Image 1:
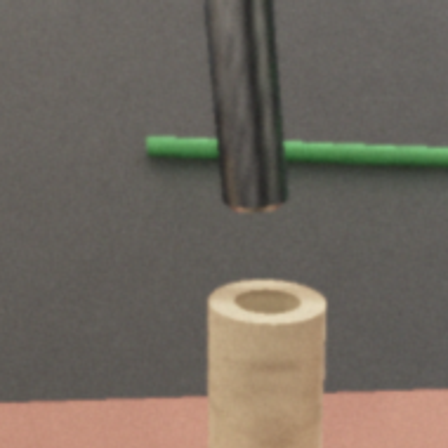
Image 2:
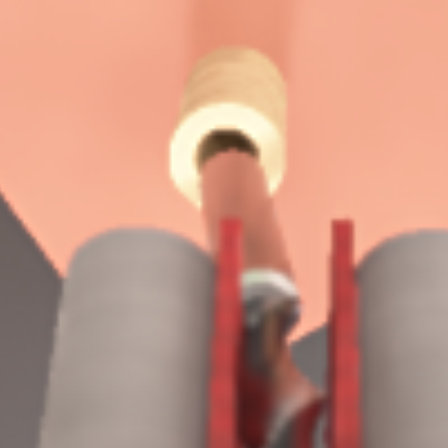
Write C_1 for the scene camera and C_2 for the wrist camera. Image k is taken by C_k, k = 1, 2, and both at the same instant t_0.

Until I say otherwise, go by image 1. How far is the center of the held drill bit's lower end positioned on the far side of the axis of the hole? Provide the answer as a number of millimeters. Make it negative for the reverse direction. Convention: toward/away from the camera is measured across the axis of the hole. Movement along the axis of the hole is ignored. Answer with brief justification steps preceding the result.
Image 1: leading end at (256, 205), hole at (267, 301)
Image 2: leading end at (232, 181), hole at (227, 159)
Let g be the gap along the axis, d the offset away from image 1's camera, and s the offset to the right in image 1
s ≈ -1.3 mm
In image 1 it looks 9.4 mm out along the axis: 0.93 g + 0.37 d = 9.4
In image 2 it looks 2.0 mm out along the axis: 0.31 g + 0.81 d + 0.5 s = 2.0
Solving: g = 10.4 mm, d = -0.7 mm
Final answer: -0.7
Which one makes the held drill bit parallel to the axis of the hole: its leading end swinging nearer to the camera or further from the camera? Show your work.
If it were straight, the held drill bit would be seen about 71° from end-on
It's seen about 74° from end-on
Its tail end leans 74 - 71 = 3° further from the camera, so its leading end points nearer to the camera
Final answer: Further
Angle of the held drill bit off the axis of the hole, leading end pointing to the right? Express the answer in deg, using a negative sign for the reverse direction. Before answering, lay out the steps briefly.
Leading end at (256, 205)
10 mm back along its center line: (247, 104)
If it were straight, that would be at (257, 105)
The difference has a component of 10.1 px to the left
At about 10.52 px/mm, that's 10.1 / 10.52 = 1.0 mm
Its tail end leans asin(1.0 / 10) = 6° that way, so its leading end points to the right
Final answer: 6
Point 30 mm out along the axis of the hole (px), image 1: (272, 3)
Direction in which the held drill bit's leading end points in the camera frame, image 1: [0.02, 0.89, 0.45]
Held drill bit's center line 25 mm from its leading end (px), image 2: (253, 282)
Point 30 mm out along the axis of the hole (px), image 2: (213, 270)
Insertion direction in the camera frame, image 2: [0.01, -0.41, 0.91]
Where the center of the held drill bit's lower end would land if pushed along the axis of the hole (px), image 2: (235, 148)
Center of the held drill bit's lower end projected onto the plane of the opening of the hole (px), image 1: (254, 303)
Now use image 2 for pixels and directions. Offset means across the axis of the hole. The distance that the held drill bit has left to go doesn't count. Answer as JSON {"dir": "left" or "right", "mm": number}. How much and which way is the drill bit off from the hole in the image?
{"dir": "right", "mm": 0.7}
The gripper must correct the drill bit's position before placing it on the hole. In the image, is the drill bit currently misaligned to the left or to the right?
To the right
